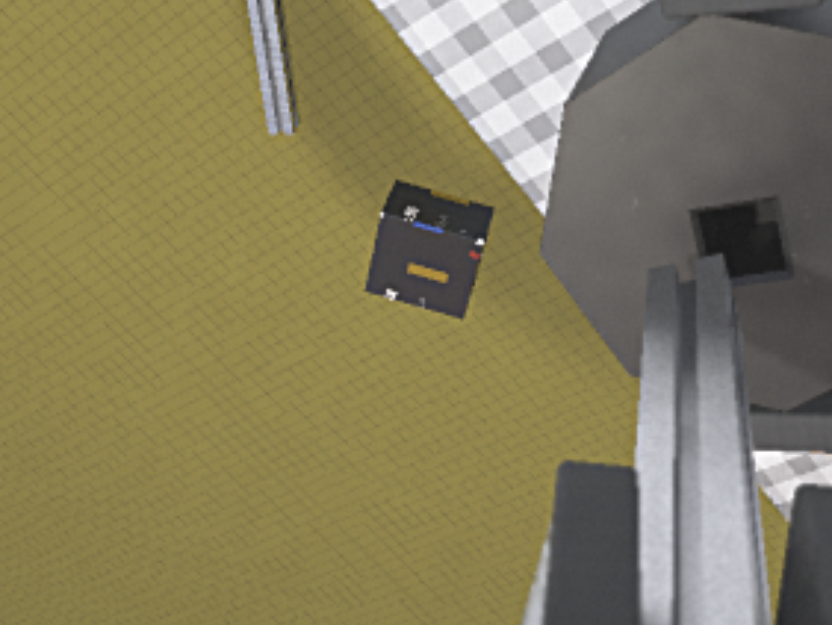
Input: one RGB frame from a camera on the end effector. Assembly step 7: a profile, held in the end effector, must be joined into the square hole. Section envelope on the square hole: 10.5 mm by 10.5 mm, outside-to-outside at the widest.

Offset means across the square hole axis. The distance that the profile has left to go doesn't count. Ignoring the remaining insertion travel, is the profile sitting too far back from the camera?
Yes.
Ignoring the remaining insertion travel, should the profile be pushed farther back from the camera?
No.
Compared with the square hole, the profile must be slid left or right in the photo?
Right
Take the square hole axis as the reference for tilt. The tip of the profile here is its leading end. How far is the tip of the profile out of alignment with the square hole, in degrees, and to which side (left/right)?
4 degrees, left
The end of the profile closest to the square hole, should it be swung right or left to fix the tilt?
It should be swung right.
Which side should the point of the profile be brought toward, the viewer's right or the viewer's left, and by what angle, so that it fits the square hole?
The viewer's right, 4°
